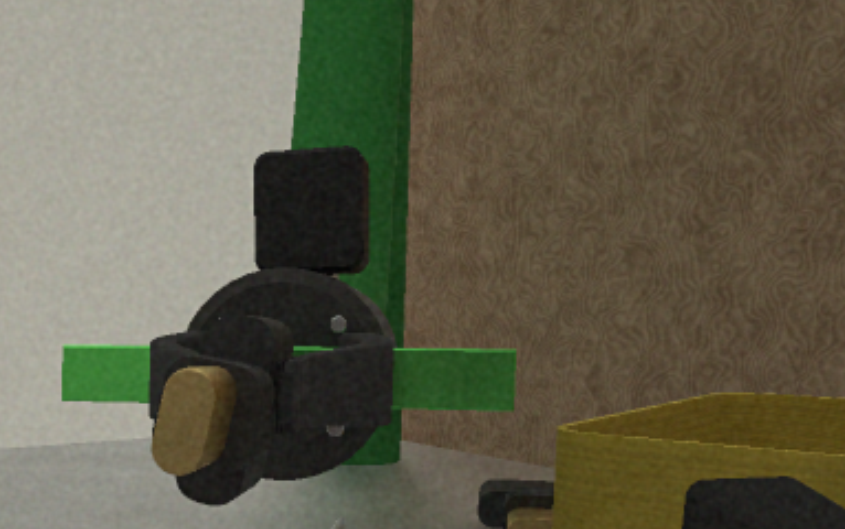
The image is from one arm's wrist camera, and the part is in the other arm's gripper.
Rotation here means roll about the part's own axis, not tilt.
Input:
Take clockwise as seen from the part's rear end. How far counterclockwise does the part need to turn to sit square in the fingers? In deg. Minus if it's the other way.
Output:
-12.3

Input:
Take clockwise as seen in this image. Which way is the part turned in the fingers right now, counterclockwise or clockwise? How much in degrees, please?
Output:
clockwise, 12.3°

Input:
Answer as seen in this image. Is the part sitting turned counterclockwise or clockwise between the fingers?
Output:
clockwise

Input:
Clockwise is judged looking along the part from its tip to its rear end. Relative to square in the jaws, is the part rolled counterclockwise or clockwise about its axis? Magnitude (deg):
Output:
clockwise, 12.3°

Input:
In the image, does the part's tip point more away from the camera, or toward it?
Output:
toward
